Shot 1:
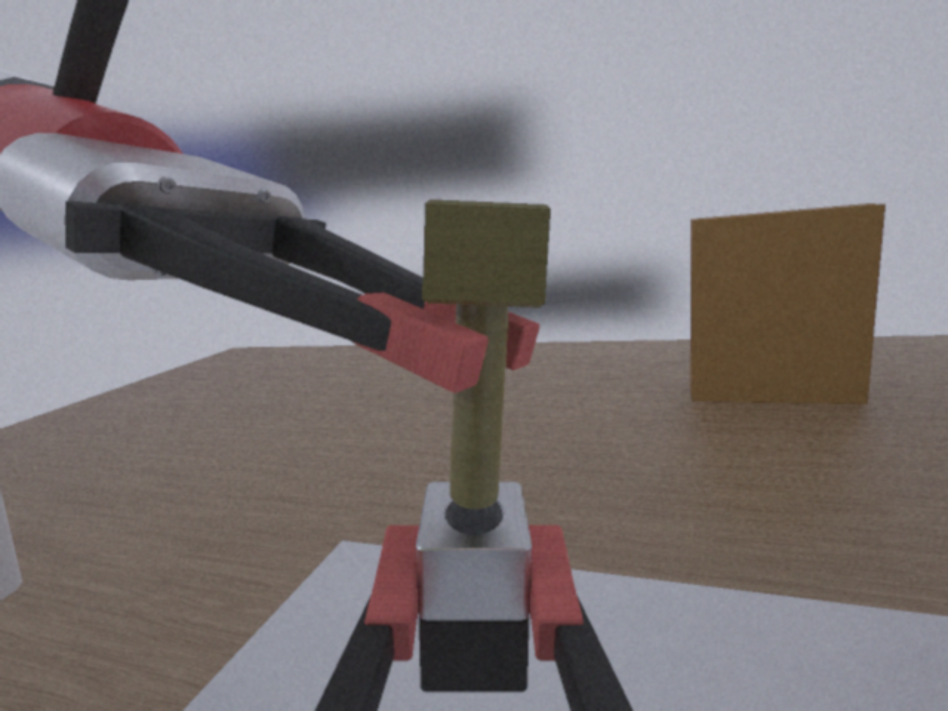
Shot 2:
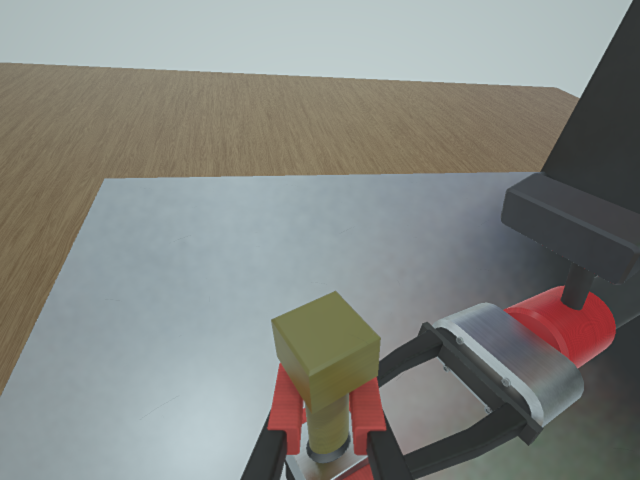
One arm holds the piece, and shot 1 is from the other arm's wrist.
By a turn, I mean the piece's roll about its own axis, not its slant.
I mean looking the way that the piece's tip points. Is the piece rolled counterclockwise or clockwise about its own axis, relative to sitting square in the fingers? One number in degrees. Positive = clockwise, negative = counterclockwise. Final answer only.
-32
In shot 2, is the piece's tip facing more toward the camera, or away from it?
Away
